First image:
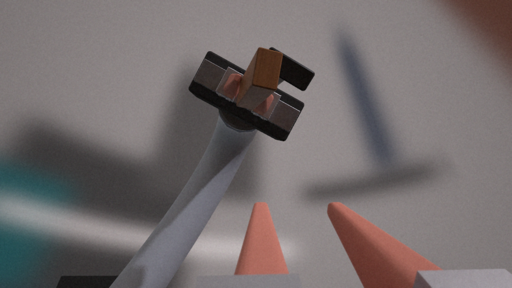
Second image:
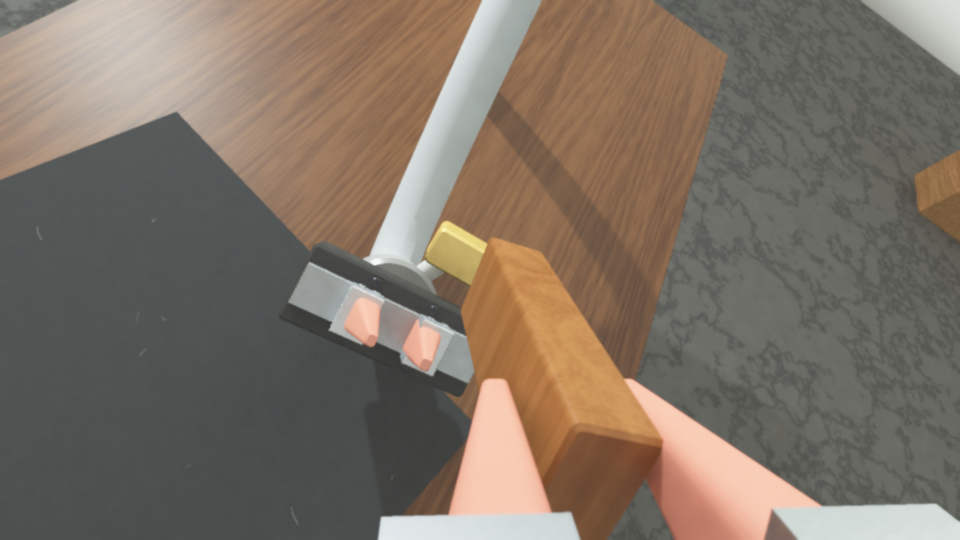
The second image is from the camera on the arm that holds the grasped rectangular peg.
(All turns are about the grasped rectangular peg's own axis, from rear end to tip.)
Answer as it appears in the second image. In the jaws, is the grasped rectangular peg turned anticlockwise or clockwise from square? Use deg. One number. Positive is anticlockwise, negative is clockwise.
-17.5

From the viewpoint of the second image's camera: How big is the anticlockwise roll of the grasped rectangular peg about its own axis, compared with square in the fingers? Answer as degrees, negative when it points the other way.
-17.5
